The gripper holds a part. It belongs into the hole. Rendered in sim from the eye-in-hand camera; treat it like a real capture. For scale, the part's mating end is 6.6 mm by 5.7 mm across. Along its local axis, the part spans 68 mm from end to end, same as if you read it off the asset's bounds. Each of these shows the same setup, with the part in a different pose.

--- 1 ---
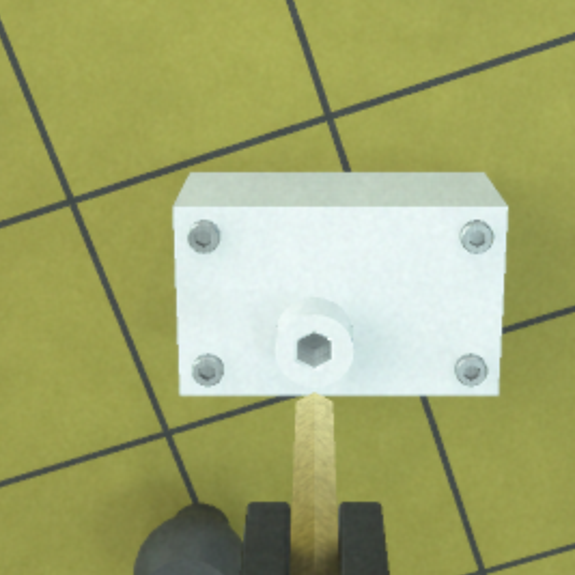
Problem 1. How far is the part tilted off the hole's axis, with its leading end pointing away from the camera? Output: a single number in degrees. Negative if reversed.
0.0

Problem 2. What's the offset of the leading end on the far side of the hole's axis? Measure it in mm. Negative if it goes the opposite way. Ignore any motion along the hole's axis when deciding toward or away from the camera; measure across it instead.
0

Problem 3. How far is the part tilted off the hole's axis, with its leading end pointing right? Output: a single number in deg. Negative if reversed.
0.0

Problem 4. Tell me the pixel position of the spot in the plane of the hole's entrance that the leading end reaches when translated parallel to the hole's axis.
(314,351)

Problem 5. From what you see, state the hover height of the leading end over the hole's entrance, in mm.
21 mm

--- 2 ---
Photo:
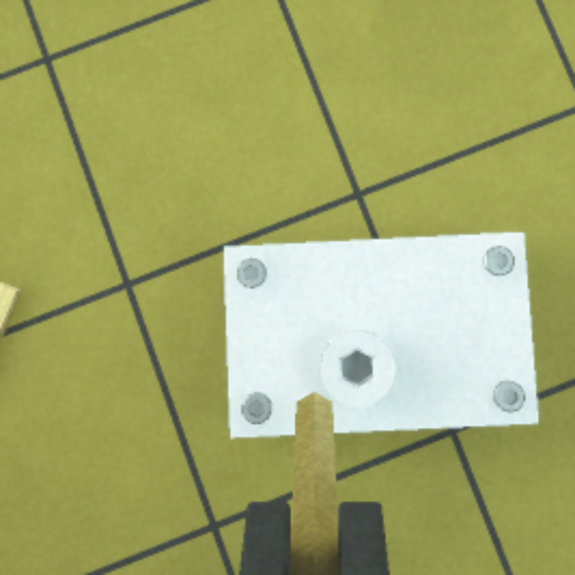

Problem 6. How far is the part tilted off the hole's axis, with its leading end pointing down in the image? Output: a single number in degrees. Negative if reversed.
-21.5

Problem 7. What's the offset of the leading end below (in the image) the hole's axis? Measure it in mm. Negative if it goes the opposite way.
4

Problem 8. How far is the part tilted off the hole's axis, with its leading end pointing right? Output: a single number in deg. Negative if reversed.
-1.0

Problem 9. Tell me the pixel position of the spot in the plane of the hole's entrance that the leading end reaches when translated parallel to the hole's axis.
(317,388)

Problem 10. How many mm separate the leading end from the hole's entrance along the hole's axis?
Hard to tell from nearly end-on: about 21 to 40 mm. A side view would settle it.

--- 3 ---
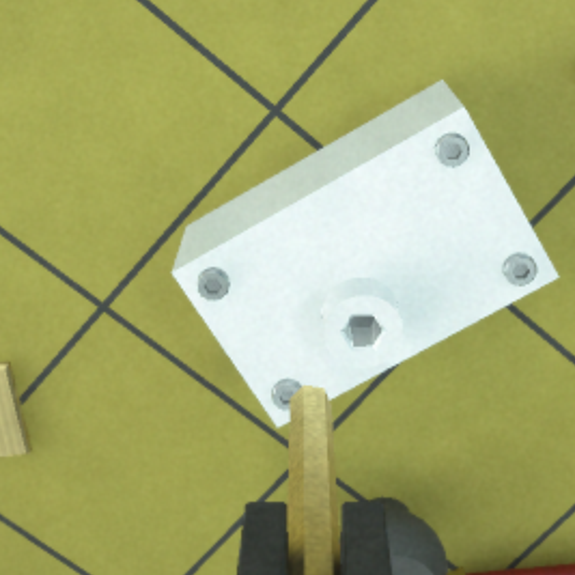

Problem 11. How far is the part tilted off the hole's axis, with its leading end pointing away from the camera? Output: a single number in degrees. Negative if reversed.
-0.3

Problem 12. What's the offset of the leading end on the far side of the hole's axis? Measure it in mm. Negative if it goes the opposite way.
1

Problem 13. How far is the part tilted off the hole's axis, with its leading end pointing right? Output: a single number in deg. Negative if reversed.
0.5

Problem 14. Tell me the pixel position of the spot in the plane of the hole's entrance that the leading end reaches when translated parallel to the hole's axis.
(308,341)

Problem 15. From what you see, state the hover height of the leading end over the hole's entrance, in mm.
20 mm

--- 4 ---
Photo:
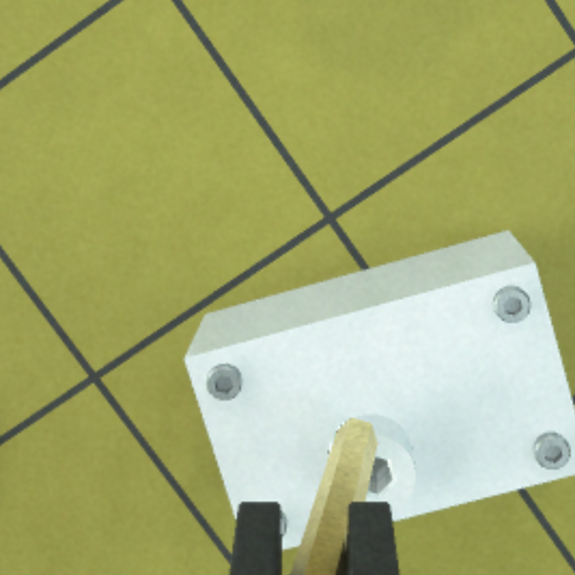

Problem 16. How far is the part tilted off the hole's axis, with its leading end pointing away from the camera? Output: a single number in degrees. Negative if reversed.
1.5

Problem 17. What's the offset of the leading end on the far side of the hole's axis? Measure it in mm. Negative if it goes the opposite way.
-8

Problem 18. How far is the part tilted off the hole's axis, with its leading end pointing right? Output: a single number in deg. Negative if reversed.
7.2

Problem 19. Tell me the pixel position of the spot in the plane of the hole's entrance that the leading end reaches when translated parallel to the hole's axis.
(357,429)

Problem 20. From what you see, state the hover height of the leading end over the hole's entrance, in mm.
3 mm

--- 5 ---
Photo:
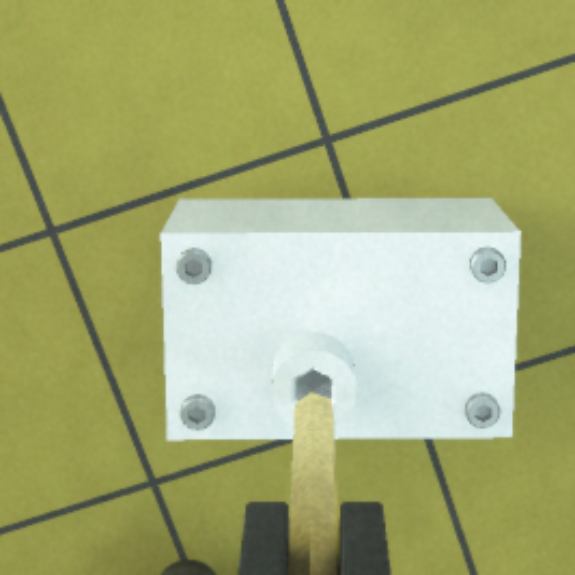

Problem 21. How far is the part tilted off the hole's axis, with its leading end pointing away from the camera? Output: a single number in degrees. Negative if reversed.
-2.8

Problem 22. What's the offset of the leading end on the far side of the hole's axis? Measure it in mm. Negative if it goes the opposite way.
0

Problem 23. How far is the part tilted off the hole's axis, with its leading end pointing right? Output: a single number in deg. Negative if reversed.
0.9

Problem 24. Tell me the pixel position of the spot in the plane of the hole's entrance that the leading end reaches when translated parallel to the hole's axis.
(313,390)

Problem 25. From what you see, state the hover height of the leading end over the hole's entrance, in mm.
7 mm

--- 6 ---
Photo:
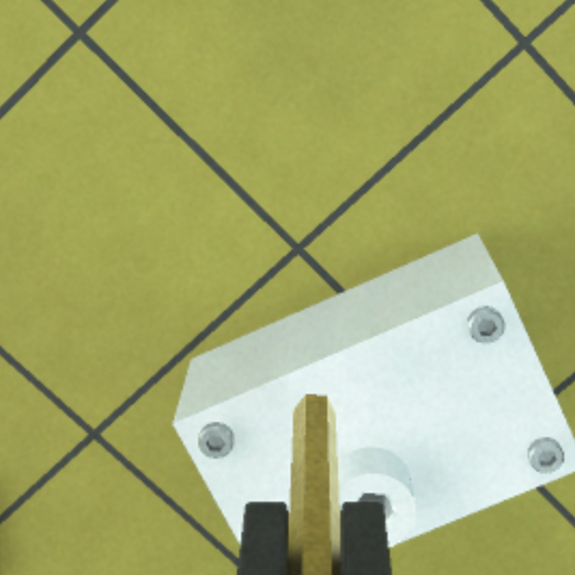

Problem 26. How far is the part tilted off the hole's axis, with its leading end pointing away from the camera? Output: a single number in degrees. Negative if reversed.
0.0

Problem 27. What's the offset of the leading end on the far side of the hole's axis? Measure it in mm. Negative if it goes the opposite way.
-20

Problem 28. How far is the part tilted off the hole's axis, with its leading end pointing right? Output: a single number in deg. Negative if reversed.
0.0

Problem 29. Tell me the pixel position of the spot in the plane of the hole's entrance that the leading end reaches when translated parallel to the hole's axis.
(314,403)

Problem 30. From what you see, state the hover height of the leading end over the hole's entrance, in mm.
2 mm

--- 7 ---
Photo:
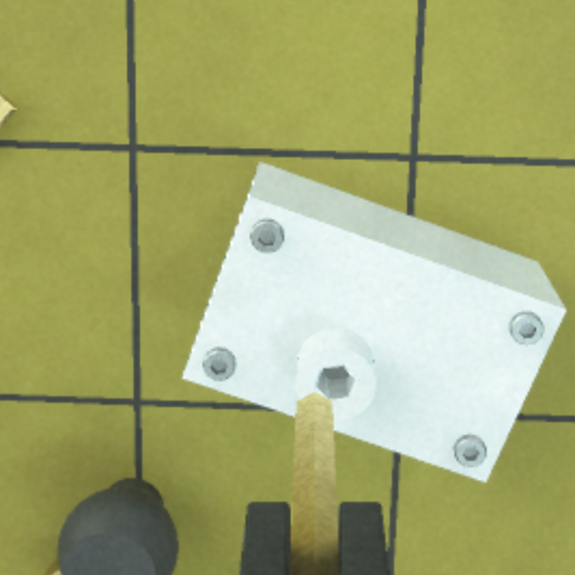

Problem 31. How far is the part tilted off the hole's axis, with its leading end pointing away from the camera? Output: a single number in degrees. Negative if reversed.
0.2

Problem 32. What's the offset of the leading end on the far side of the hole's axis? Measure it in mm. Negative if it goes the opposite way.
-4

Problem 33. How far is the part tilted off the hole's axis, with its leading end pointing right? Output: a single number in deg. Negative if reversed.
-1.4

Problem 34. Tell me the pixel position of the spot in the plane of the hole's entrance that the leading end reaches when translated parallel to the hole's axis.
(316,362)

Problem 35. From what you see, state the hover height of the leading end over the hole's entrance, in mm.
16 mm

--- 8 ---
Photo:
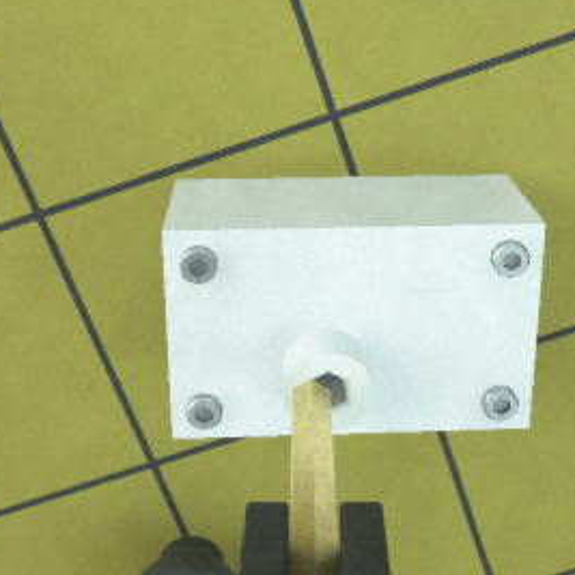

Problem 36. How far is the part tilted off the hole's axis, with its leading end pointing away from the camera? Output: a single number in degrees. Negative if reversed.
0.3

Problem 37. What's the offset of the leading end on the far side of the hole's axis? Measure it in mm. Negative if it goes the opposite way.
0

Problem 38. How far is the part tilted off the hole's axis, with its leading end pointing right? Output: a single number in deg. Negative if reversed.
2.3

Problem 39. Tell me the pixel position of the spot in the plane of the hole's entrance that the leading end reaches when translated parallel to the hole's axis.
(310,395)

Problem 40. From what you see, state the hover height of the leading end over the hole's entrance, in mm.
0 mm
